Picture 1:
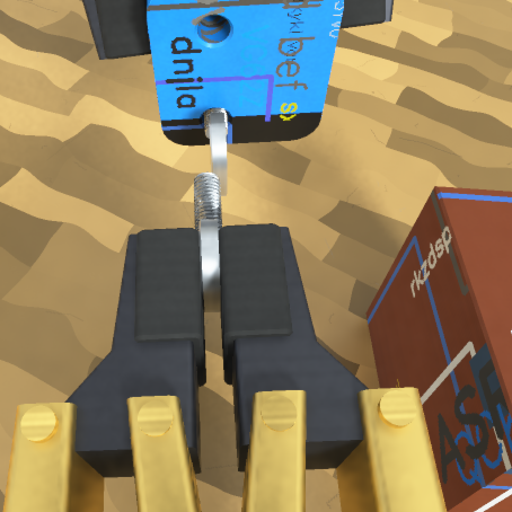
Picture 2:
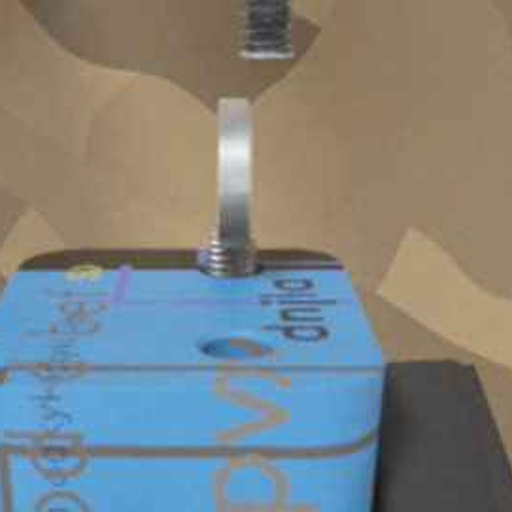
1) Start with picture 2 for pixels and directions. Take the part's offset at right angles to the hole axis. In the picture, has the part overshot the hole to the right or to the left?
It has overshot to the right.
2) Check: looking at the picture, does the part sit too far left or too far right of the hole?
Too far right
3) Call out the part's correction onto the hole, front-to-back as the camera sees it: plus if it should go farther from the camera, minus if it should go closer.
-15.6 mm
